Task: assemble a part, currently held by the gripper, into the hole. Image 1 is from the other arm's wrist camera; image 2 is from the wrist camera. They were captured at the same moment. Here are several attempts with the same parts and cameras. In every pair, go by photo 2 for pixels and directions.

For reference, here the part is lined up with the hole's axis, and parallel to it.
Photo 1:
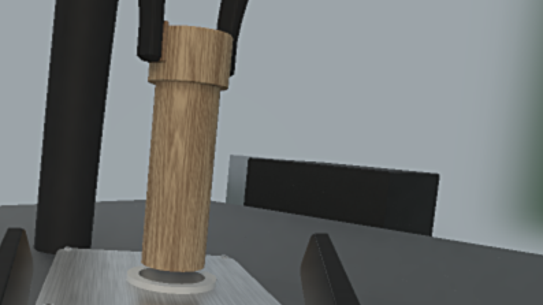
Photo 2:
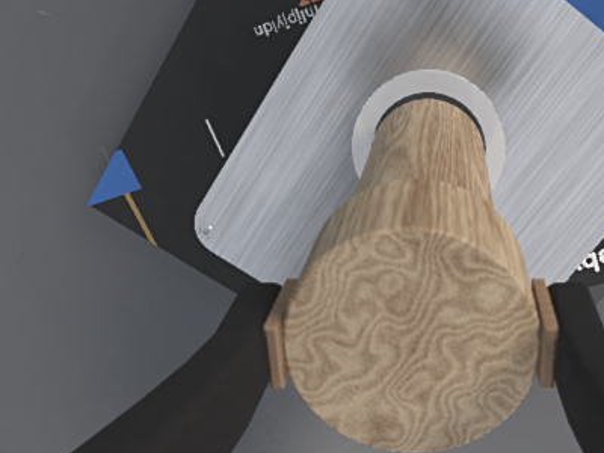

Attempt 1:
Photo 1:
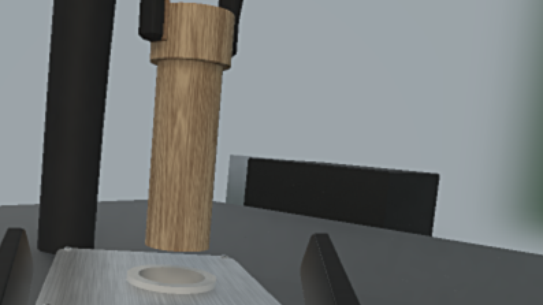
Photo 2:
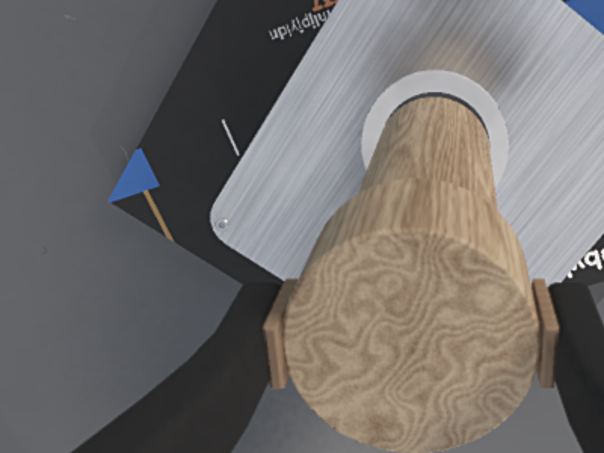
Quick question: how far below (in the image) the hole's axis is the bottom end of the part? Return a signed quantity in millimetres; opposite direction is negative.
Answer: -2.0
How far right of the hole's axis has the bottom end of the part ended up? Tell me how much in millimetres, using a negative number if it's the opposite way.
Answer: 0.2
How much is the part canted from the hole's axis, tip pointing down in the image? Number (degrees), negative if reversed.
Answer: -1
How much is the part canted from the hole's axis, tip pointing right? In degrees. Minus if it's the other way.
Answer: 0

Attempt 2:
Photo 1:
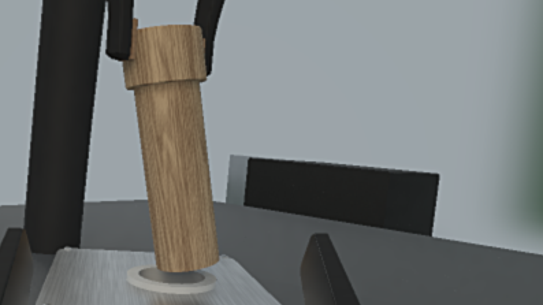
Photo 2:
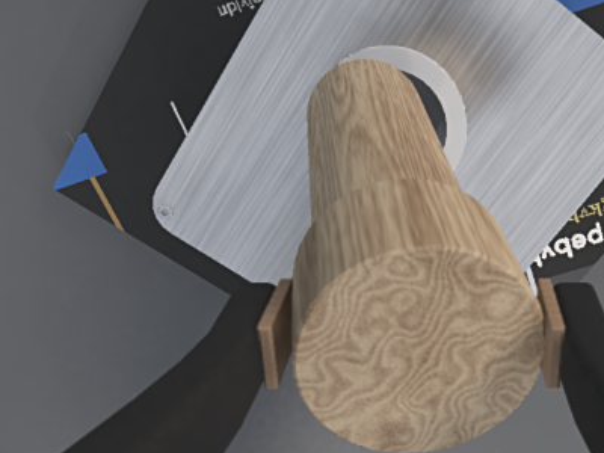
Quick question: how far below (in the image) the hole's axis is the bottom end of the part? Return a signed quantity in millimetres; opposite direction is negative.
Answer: -4.6
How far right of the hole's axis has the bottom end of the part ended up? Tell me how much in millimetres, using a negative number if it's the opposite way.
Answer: -5.8
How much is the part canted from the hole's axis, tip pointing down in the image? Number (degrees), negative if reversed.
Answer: -7
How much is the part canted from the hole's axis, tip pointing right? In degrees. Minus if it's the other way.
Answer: -10

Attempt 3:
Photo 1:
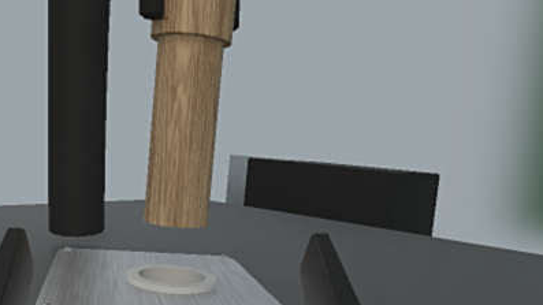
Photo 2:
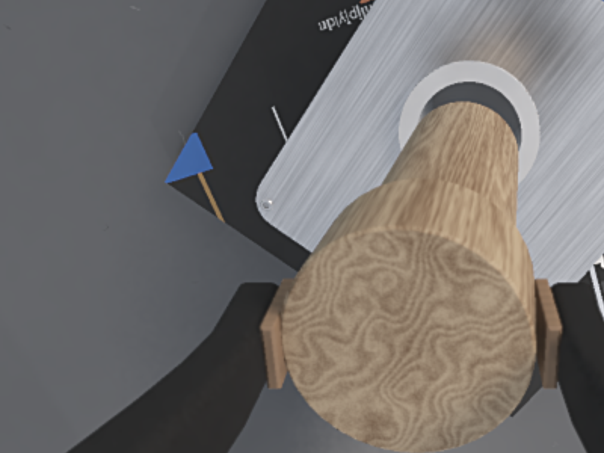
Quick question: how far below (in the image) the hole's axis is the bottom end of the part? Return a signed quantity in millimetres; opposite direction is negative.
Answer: 0.3
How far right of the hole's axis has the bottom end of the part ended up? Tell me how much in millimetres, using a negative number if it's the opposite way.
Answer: 0.1
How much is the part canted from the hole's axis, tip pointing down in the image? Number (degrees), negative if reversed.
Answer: 0
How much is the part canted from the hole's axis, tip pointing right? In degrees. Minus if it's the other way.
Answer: 0

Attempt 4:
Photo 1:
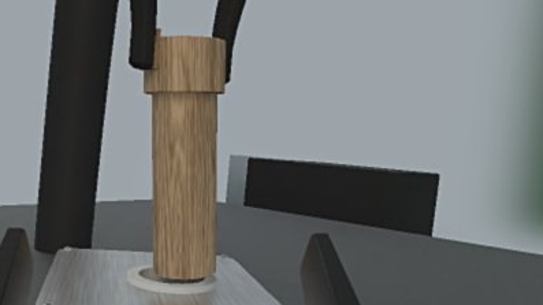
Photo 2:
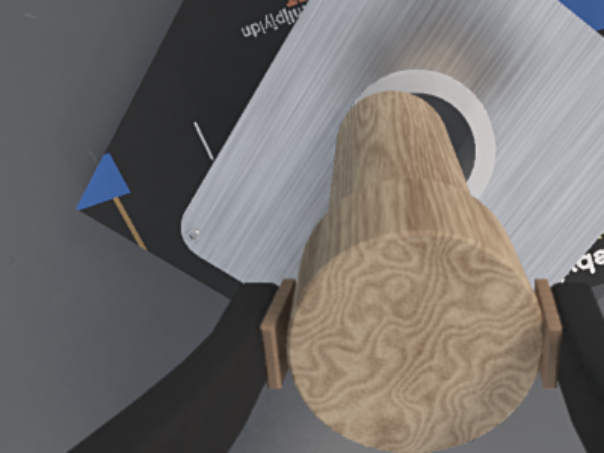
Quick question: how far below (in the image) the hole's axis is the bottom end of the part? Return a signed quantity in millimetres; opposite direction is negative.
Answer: -1.8
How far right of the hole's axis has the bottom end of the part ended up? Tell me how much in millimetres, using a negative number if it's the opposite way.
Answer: -6.8
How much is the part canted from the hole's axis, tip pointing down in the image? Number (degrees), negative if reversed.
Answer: -1
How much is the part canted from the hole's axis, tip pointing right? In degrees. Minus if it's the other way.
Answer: -6
